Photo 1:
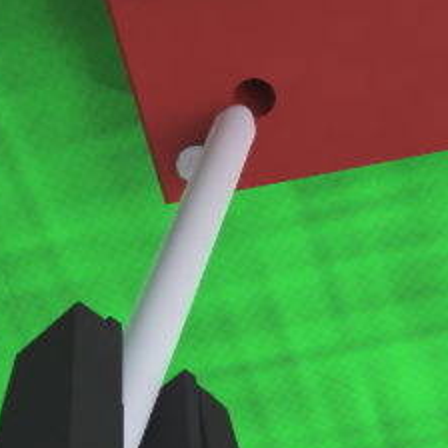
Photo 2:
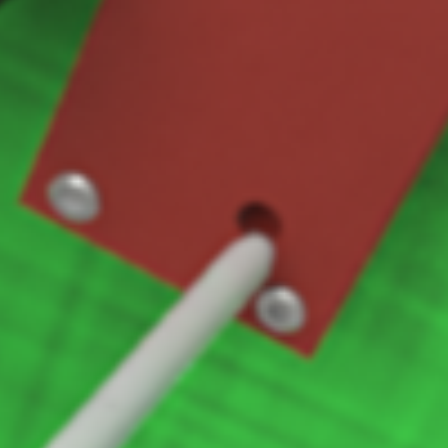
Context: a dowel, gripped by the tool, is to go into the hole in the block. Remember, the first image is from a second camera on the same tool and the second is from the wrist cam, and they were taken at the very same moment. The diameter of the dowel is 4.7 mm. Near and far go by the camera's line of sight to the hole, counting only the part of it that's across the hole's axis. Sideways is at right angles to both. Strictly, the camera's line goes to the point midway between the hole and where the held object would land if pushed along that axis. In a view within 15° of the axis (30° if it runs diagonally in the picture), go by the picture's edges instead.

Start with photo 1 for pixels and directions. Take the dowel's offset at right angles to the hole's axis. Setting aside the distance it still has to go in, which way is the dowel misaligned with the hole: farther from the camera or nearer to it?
Farther
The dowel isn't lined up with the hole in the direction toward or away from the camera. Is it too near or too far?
Too far
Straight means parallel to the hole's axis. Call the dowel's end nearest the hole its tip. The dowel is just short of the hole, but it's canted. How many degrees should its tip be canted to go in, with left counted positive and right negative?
+8°
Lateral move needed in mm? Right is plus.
1.6 mm
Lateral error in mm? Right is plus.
-1.6 mm
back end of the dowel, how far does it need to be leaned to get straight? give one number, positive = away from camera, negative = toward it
+4°
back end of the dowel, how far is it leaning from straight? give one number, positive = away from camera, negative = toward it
-4°
